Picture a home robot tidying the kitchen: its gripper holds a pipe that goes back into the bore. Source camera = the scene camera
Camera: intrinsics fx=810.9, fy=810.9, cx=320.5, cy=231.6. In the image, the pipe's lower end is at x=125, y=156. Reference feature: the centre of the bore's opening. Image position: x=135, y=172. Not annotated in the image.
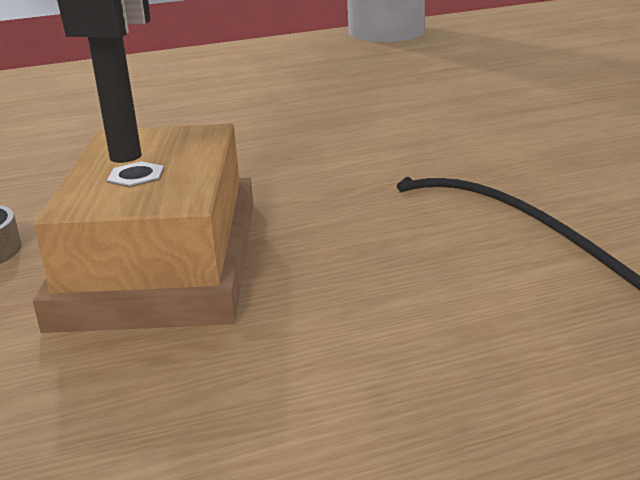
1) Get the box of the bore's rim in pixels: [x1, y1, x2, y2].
[118, 165, 153, 179]

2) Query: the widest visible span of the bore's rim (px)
35 px

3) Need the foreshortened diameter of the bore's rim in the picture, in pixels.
13 px

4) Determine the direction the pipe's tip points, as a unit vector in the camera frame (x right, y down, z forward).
[0.05, 0.89, 0.46]

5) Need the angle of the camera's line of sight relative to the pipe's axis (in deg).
69.3 deg

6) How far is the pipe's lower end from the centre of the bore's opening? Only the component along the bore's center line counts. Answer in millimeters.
10 mm

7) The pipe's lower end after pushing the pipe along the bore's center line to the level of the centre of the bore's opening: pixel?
x=129, y=177

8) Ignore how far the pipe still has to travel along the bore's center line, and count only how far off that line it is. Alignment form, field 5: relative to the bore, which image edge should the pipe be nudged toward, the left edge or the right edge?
Right edge

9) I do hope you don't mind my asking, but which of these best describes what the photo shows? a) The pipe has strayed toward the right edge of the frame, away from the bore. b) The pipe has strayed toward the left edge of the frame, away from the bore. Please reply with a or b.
b

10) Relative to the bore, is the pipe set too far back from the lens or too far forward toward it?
Too far forward toward the lens, 5 mm.

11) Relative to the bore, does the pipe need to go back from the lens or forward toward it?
Back from the lens, 5 mm.
